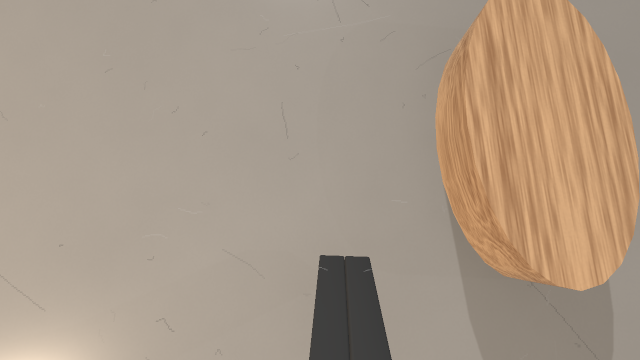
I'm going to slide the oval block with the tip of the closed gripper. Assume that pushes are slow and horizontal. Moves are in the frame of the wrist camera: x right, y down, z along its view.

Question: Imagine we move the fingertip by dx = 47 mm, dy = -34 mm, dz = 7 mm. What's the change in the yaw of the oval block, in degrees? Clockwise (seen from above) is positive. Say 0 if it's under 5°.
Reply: 0

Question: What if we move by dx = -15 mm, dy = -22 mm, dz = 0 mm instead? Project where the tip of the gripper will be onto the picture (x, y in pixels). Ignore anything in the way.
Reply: [295, 200]
